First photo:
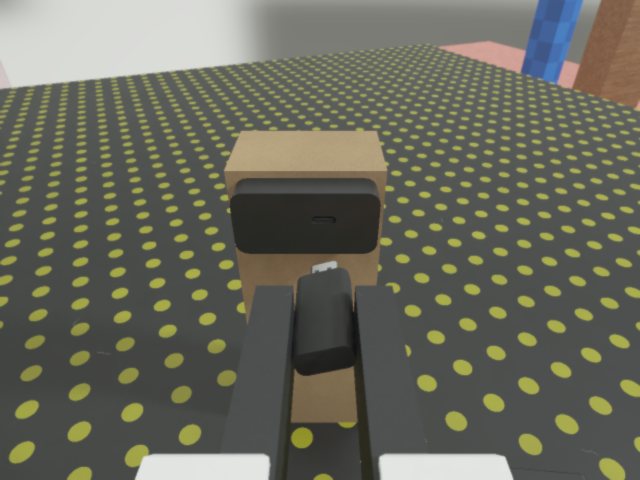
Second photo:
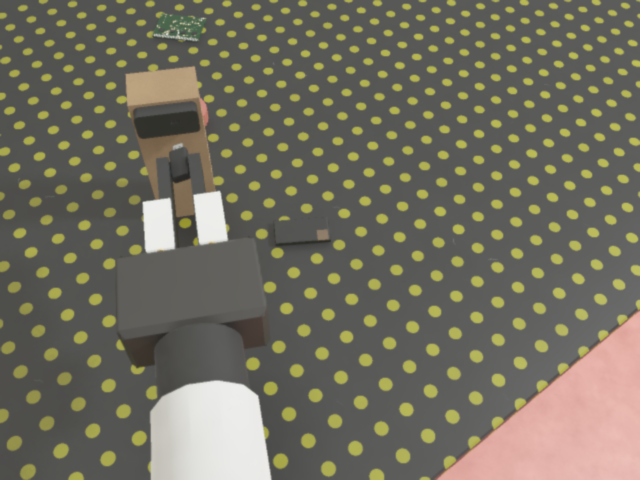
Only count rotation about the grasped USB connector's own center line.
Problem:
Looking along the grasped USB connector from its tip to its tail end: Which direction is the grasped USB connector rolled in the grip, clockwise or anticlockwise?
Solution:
clockwise

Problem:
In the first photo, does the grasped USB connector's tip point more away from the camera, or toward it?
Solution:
away

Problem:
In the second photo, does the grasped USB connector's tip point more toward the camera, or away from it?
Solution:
away
